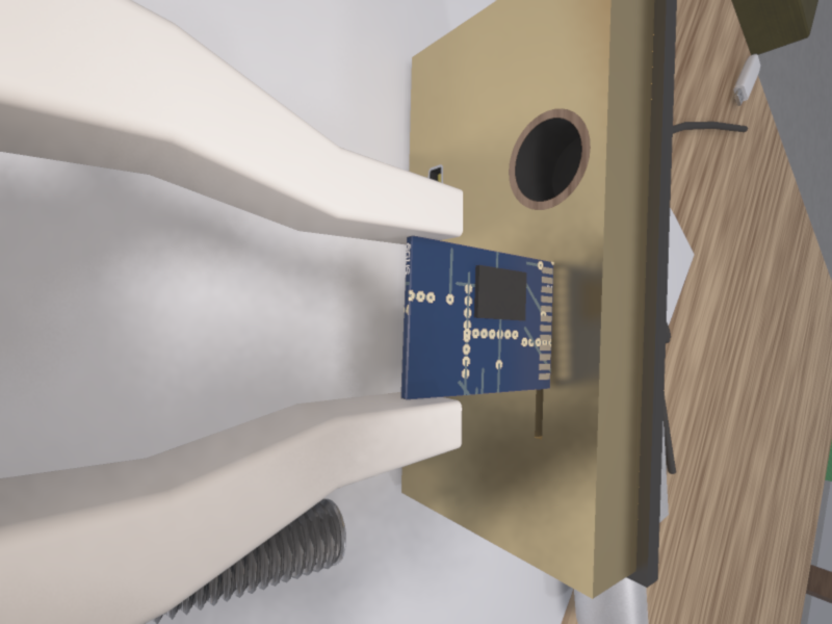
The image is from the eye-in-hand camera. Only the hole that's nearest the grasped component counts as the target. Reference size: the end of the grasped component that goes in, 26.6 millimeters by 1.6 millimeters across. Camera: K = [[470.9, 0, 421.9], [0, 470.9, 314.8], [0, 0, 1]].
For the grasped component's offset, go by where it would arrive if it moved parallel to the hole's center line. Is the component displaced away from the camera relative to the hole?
No
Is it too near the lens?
Yes
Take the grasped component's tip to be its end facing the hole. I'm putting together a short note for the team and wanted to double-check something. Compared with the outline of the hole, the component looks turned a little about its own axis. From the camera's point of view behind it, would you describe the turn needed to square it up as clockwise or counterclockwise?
Clockwise
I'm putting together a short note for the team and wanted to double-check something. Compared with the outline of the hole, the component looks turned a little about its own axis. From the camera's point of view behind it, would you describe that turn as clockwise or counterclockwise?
Counterclockwise
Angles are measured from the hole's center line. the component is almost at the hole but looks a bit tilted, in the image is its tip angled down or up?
its tip is angled down.
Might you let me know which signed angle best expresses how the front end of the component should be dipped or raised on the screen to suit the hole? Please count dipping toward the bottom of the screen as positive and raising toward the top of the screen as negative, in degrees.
-2°
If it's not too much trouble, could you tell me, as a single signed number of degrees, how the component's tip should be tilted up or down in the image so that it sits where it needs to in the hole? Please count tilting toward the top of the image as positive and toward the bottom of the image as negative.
+2°
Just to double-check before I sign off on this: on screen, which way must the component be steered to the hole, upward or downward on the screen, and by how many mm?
Downward, 10.9 mm
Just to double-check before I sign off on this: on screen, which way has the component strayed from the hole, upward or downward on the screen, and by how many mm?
Upward, 10.9 mm
